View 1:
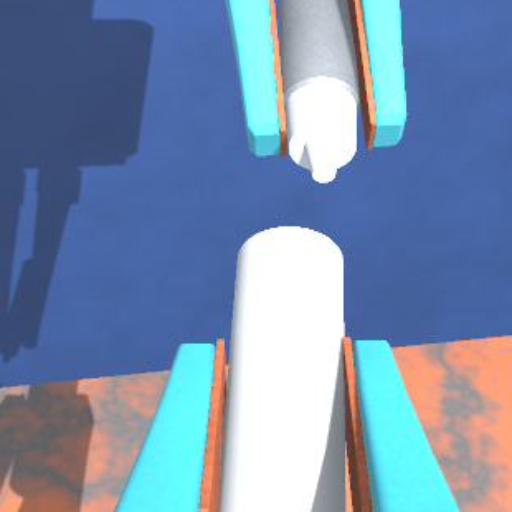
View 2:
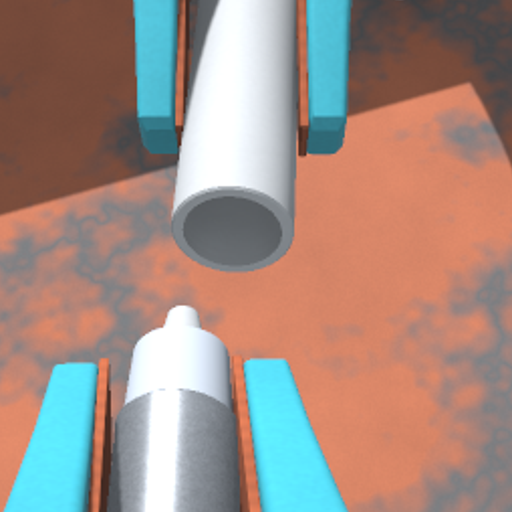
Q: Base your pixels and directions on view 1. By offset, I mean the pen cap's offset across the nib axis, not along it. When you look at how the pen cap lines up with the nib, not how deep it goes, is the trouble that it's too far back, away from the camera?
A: Yes

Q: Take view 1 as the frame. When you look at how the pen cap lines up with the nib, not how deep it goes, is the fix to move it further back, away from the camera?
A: No

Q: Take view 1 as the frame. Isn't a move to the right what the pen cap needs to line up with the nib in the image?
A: Yes

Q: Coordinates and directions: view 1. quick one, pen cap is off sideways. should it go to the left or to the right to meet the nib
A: to the right

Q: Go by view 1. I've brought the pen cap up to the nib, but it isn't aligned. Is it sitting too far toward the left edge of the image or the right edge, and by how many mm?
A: The left edge, 5.4 mm

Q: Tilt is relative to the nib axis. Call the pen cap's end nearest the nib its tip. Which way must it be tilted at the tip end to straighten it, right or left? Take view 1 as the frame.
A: left
